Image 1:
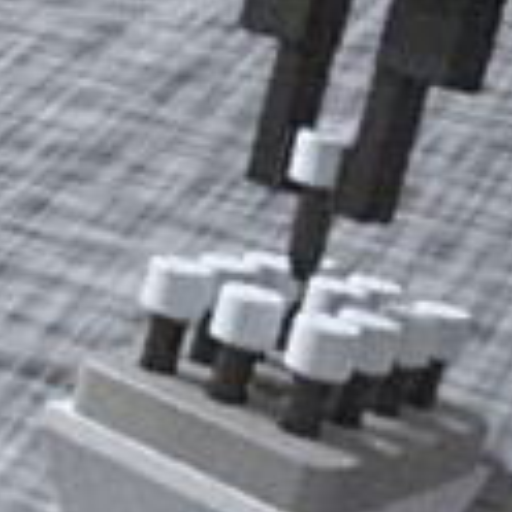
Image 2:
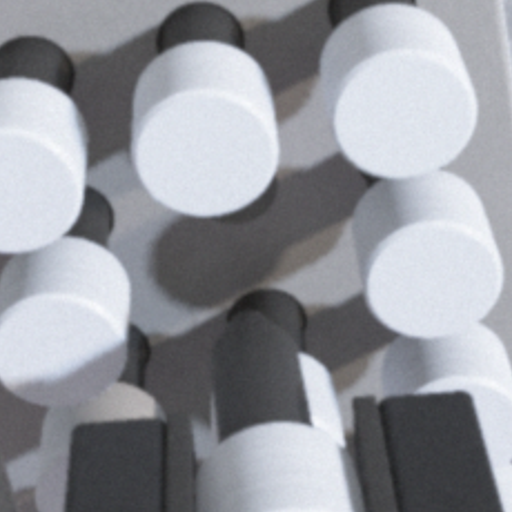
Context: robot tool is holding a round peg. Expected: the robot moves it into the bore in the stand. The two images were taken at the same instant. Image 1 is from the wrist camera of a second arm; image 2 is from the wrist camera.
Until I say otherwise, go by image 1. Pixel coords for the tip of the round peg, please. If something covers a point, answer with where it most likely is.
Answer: (299, 280)
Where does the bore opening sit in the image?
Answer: (271, 390)
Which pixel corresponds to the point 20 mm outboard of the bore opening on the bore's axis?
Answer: (294, 308)
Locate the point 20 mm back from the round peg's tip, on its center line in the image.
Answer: (318, 193)
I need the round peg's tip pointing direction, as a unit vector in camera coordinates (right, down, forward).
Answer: [-0.20, 0.92, 0.33]
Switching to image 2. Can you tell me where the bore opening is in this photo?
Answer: (234, 187)
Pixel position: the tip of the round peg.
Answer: (248, 326)
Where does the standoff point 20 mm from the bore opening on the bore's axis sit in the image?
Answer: (242, 291)
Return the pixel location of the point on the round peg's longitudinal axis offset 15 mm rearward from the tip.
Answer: (265, 428)
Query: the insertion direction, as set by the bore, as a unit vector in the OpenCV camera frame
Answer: [-0.03, -0.39, 0.92]
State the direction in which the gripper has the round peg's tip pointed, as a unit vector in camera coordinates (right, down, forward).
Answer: [-0.09, -0.38, 0.92]
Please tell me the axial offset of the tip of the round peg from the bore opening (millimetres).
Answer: 27
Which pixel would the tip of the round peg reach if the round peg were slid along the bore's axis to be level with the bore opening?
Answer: (237, 183)
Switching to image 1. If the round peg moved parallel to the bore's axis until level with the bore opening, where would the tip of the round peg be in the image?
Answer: (269, 390)
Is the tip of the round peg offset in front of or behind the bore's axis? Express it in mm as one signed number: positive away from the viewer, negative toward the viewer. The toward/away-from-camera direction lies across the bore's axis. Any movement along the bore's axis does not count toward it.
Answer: 0
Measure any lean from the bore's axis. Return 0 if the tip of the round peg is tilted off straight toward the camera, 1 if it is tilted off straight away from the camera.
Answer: 0
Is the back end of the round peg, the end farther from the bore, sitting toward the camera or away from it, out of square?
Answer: Away from it
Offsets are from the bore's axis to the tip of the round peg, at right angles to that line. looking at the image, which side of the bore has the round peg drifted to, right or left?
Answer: left
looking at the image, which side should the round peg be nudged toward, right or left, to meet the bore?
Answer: right
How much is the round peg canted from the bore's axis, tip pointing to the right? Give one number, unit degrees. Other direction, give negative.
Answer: 3
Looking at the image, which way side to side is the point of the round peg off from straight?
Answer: Right
